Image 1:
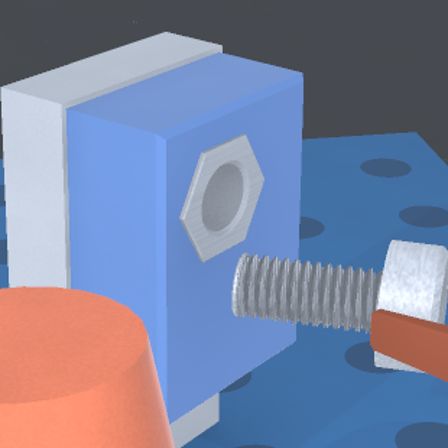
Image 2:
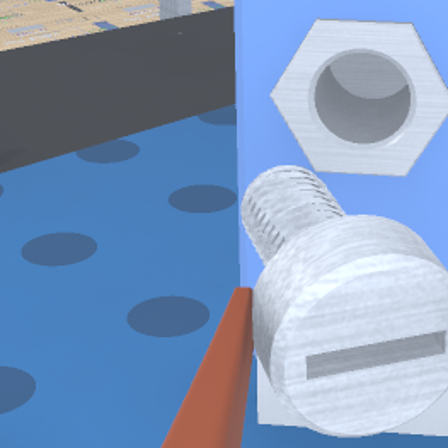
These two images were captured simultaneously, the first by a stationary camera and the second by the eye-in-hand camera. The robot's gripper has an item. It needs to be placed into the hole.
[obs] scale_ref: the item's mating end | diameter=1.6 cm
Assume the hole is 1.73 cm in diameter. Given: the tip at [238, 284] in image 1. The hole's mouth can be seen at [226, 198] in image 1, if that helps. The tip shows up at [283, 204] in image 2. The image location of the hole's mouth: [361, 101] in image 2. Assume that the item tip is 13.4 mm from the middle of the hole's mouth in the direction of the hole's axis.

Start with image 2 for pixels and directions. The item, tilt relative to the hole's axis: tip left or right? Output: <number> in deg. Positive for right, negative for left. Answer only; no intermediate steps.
-23

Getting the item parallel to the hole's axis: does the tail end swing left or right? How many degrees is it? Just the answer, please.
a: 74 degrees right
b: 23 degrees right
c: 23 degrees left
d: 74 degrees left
c

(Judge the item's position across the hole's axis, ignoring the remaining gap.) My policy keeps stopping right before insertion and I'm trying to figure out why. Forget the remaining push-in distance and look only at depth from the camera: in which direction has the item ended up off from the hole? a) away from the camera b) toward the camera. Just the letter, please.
a

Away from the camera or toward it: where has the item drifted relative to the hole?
Away from it
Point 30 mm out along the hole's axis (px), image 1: [327, 228]
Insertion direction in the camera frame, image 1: [-0.87, -0.23, 0.44]
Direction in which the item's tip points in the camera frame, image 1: [-0.99, -0.12, 0.07]
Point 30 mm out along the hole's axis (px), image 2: [346, 167]
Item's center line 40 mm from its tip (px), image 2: [355, 320]
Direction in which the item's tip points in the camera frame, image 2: [-0.32, -0.44, 0.84]
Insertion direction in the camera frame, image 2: [0.08, -0.43, 0.90]
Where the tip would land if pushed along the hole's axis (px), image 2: [293, 173]
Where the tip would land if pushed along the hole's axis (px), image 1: [194, 269]
